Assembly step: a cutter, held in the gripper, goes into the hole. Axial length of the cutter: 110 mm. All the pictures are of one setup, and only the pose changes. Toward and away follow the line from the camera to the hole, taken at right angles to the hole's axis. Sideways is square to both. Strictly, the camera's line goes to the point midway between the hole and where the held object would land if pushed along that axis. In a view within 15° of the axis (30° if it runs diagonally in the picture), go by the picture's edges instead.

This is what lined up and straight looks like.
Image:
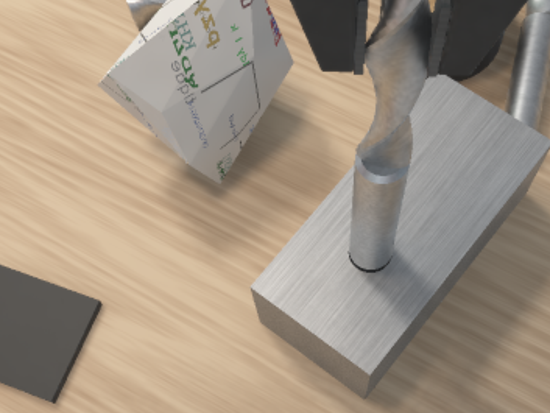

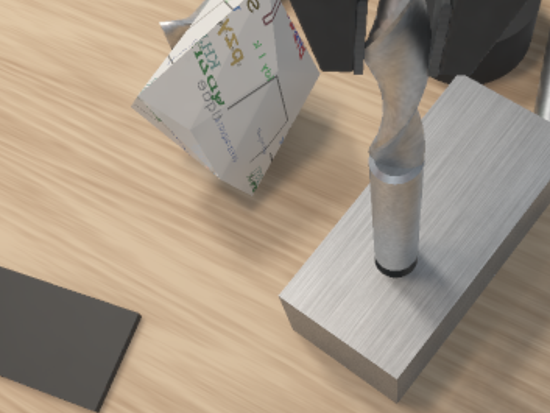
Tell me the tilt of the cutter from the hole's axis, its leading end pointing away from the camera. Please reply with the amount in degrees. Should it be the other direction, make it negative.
0

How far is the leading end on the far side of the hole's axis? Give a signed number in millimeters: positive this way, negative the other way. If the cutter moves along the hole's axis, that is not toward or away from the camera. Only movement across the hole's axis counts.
0.0

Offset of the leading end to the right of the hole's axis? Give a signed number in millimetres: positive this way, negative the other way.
0.0

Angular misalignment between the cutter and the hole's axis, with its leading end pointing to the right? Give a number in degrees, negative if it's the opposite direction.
0

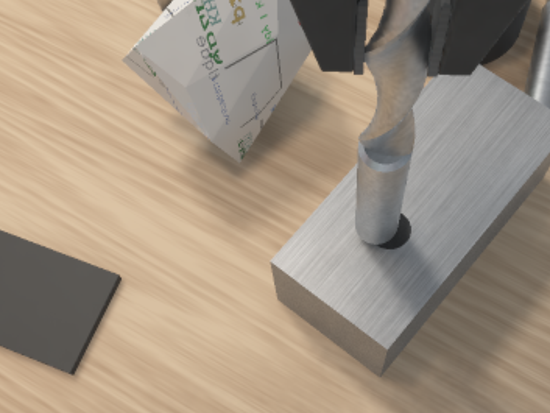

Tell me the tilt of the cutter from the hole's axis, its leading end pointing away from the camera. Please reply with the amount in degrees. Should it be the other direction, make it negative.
+6

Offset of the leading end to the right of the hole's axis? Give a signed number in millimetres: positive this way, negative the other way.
-4.0

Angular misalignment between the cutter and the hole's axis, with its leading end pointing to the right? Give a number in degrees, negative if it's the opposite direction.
0

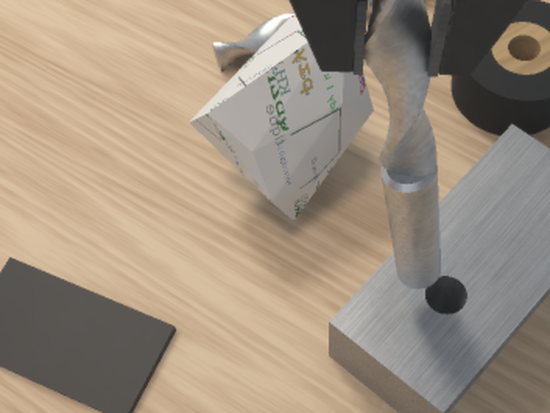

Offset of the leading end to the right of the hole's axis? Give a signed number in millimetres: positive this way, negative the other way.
-9.4

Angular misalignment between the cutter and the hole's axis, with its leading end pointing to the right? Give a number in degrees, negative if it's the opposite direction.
+10

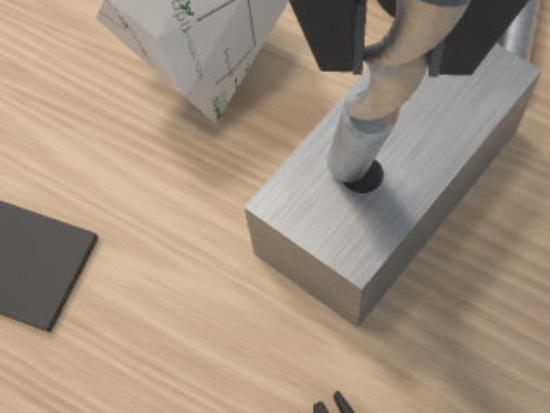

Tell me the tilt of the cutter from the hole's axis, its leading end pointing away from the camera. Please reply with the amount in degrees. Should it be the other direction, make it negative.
+20

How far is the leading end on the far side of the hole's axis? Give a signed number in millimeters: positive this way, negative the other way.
+2.6

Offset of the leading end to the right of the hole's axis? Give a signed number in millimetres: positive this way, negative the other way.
-4.4

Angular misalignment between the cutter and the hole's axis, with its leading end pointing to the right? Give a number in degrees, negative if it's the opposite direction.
-6

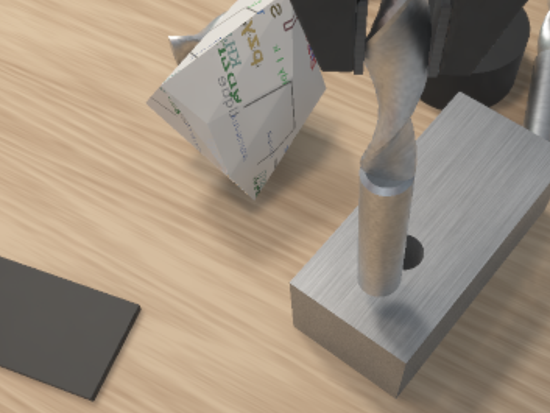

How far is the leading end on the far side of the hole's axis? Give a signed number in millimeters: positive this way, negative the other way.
-16.4

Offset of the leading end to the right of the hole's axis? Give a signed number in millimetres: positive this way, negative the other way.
-5.6

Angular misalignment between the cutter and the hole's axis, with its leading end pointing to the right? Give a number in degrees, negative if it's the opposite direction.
+2
